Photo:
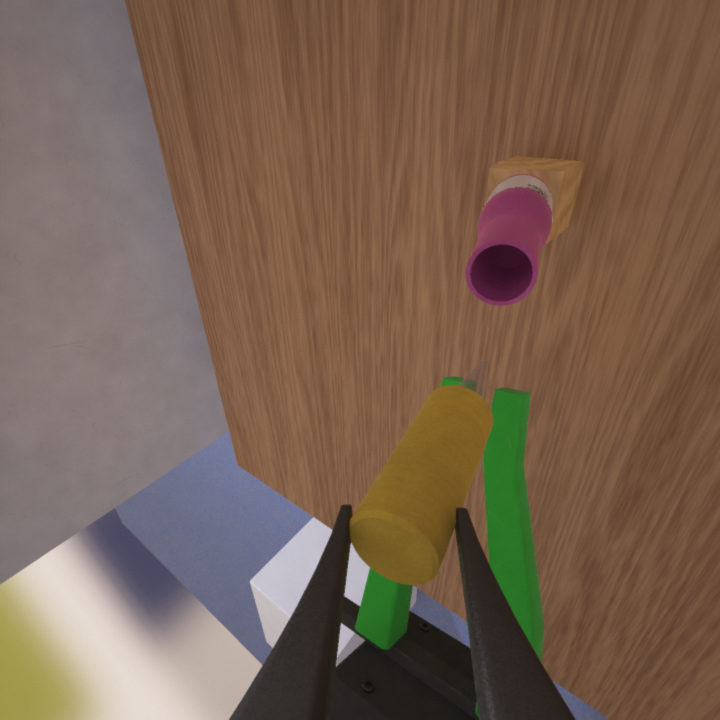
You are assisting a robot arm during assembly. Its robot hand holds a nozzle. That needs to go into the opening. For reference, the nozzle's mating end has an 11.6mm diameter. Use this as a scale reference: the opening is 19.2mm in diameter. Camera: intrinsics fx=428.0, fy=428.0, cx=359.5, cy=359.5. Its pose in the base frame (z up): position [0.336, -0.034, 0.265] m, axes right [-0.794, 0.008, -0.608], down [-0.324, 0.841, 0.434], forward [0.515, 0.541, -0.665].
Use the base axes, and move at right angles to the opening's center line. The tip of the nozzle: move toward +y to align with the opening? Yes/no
no
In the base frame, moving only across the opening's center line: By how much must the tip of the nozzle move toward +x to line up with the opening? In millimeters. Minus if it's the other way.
-0.1
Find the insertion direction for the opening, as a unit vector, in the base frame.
[0.29, 0.00, -0.96]
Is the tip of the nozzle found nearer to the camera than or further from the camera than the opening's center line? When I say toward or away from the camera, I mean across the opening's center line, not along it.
further
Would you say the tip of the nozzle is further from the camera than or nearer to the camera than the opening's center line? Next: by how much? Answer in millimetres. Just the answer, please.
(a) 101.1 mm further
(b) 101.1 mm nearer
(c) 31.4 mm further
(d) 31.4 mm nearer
c
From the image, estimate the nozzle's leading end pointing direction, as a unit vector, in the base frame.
[0.18, 0.04, -0.98]
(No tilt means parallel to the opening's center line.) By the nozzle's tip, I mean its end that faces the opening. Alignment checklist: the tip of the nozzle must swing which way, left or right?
left
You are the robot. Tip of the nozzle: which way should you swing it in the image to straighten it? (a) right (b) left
b
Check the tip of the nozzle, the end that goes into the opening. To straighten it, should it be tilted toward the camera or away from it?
Toward the camera
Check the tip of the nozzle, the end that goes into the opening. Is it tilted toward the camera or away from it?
Away from it
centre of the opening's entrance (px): (500, 273)
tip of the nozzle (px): (484, 362)
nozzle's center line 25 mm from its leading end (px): (465, 399)
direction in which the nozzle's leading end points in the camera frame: [0.45, -0.45, 0.77]
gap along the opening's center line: 4.2 mm
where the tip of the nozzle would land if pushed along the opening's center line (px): (485, 356)
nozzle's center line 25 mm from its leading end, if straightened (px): (473, 404)
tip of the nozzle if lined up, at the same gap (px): (499, 278)
